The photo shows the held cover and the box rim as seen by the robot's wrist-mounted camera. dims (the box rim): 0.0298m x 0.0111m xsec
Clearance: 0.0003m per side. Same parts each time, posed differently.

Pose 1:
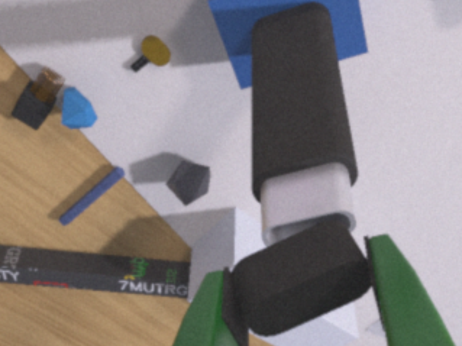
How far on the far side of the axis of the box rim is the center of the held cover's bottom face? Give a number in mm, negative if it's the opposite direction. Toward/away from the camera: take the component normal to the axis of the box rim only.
-15.4
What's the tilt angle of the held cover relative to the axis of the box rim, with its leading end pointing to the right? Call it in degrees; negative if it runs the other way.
-16.3
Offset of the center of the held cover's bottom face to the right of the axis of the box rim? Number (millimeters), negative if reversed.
-5.7

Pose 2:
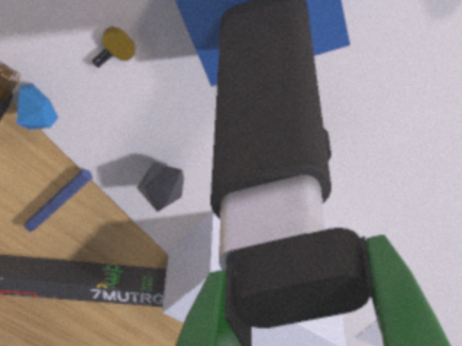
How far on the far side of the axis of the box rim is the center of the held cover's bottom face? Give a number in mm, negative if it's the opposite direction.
-1.7
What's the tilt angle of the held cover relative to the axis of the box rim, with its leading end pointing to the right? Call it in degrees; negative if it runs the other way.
0.2
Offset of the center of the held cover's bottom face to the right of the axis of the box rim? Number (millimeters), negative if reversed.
7.0

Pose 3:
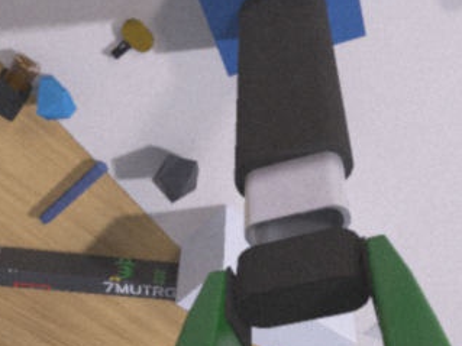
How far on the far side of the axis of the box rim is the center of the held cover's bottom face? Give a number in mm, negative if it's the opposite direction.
0.0
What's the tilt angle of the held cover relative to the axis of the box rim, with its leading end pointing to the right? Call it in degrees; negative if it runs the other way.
0.0
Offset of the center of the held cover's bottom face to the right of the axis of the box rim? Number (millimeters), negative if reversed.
0.0

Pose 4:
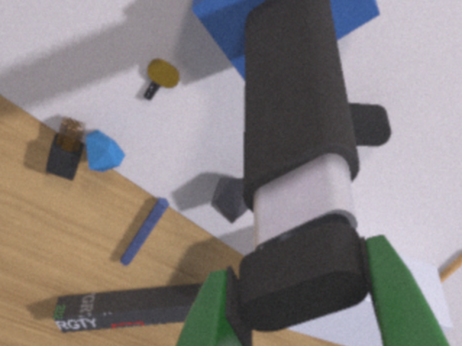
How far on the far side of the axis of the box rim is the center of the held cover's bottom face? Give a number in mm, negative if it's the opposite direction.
1.0
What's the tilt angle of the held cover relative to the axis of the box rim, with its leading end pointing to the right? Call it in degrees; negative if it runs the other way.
0.0
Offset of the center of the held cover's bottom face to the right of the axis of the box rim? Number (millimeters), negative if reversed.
-1.8

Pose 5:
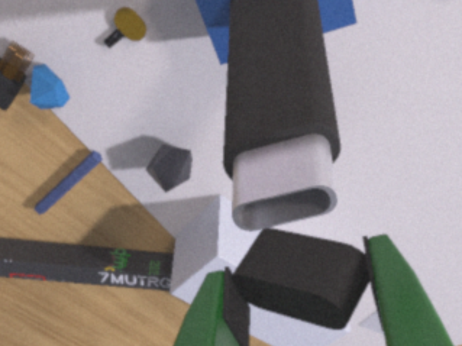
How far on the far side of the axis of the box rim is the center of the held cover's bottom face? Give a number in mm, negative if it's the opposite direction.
1.4
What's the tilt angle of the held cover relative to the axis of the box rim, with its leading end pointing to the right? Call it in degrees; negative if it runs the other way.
30.0
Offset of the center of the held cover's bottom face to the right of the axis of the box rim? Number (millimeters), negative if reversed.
7.3
